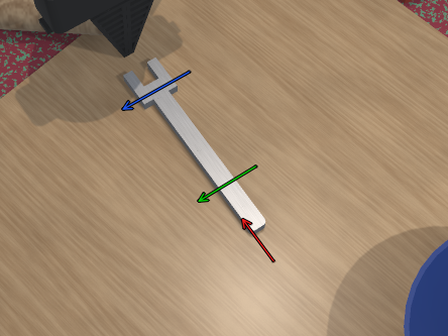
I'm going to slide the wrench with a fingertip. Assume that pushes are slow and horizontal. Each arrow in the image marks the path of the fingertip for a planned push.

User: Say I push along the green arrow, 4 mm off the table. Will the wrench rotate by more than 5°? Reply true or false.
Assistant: true

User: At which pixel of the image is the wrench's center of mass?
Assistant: (191, 138)

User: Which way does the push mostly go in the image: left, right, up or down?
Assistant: left
